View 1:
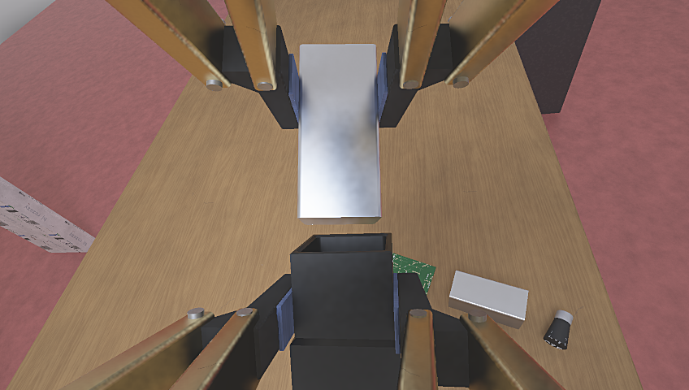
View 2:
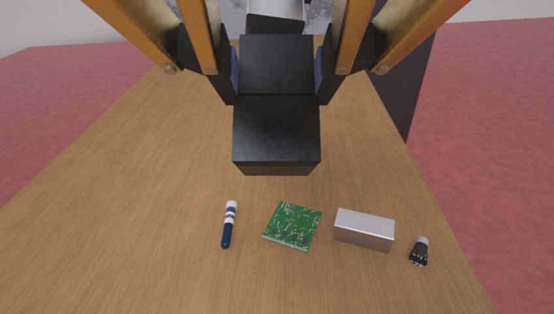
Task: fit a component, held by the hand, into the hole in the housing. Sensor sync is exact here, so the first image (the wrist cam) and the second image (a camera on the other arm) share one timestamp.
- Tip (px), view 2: [272, 40]
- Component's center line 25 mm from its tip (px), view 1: [339, 159]
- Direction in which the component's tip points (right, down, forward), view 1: [0.01, 0.98, -0.19]

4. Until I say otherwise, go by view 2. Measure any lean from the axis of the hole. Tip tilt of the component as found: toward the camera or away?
As found, the tip is tilted 14° toward the camera.
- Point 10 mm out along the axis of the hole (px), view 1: [345, 216]
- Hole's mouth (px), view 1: [346, 241]
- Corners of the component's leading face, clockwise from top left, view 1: [296, 217], [382, 216], [374, 224], [305, 224]
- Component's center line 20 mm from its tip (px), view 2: [272, 15]
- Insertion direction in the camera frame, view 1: [0.05, 1.00, 0.05]
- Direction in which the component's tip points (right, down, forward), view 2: [0.00, 0.90, -0.43]

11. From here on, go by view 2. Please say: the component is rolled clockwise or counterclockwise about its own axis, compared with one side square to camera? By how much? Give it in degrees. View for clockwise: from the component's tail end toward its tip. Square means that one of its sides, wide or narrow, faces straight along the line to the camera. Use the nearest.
7° counterclockwise
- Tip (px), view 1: [339, 221]
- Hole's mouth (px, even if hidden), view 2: [276, 54]
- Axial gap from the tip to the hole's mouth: 8.2 mm
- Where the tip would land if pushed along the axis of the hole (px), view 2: [272, 54]

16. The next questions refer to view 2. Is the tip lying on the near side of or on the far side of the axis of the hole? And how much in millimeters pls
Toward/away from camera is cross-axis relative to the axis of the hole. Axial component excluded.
0.1 mm to the near side
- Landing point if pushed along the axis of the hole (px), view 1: [340, 241]

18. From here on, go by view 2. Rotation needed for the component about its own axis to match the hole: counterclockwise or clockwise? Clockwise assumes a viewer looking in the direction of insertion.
Clockwise

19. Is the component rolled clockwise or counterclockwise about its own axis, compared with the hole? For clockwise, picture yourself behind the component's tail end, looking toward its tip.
Counterclockwise

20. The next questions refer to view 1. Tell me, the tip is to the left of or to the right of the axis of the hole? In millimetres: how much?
2.2 mm left
